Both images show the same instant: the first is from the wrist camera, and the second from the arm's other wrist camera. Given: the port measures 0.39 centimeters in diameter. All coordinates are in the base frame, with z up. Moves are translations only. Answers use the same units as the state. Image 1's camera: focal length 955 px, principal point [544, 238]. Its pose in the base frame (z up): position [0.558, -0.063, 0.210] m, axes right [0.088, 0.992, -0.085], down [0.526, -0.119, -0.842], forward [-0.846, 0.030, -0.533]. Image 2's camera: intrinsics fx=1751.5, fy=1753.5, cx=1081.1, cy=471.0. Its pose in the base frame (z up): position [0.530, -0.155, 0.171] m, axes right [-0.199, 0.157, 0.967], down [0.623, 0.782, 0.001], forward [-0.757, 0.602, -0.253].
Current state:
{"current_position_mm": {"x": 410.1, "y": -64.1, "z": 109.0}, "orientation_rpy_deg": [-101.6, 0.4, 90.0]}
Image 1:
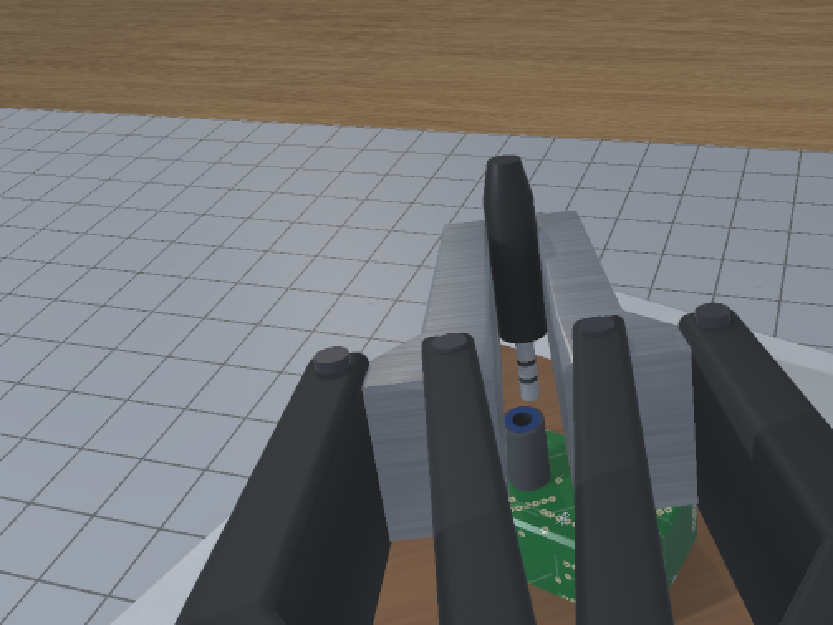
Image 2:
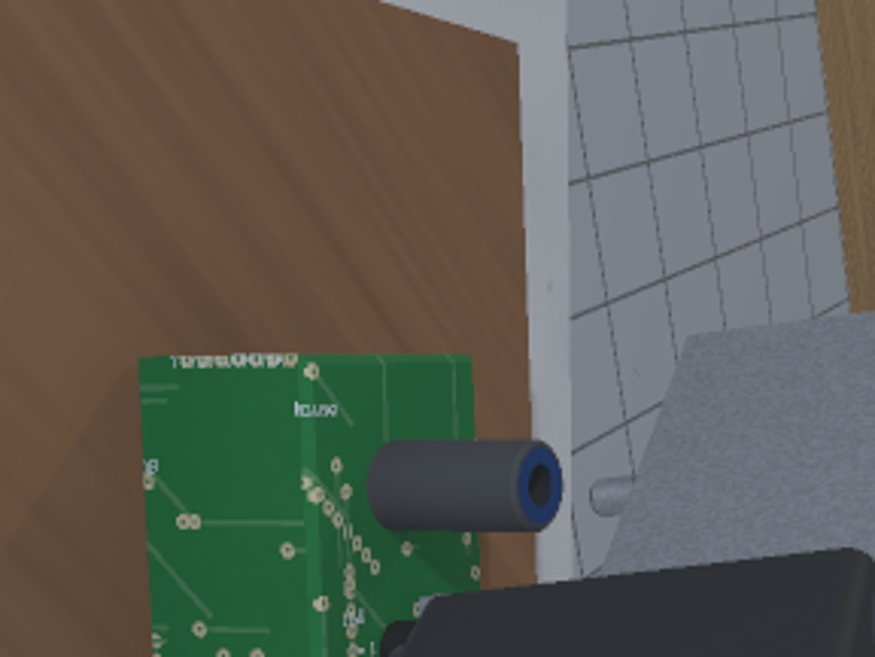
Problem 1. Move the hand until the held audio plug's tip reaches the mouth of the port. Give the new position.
{"x": 410.8, "y": -66.2, "z": 104.6}
